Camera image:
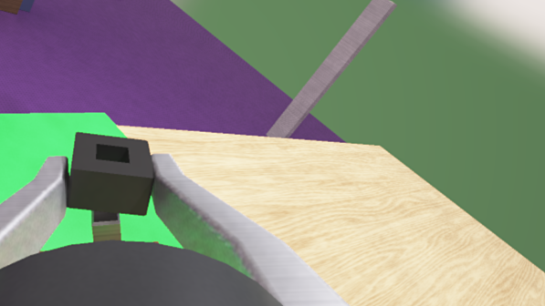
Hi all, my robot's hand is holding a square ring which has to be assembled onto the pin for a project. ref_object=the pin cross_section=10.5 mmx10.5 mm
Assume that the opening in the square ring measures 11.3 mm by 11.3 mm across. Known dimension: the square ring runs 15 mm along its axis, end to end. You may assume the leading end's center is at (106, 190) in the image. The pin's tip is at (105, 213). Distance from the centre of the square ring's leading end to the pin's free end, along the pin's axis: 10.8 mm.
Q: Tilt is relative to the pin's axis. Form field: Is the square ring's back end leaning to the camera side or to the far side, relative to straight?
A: The back end leans 6° to the far side.
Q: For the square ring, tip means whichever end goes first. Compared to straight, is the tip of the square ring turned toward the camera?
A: Yes
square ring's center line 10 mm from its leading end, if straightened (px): (104, 167)
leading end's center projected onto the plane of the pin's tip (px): (108, 212)
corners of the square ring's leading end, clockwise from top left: (71, 166), (140, 174), (147, 217), (65, 208)
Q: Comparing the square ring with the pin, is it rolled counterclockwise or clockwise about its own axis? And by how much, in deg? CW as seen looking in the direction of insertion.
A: 2° clockwise
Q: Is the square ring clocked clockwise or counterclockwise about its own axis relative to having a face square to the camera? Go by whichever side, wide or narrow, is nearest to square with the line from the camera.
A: counterclockwise
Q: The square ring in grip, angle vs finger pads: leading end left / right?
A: left
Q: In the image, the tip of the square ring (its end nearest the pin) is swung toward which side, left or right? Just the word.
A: left
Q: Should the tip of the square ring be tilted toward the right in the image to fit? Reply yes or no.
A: yes
